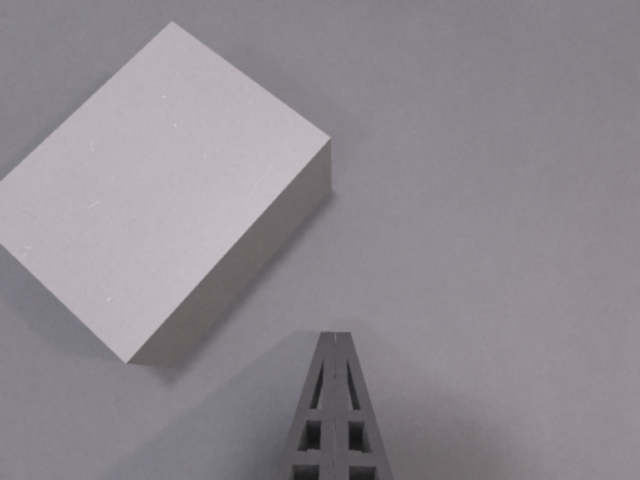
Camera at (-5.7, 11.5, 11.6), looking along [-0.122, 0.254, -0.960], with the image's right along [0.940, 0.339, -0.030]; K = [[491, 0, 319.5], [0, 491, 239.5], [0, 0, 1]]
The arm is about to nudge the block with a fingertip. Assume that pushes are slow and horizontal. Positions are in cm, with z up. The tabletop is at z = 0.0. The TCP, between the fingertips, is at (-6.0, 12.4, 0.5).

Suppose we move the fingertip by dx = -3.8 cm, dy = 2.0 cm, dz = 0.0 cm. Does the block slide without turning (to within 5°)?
No

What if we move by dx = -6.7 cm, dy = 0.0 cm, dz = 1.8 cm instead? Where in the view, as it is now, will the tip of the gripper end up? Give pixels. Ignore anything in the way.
(27, 219)
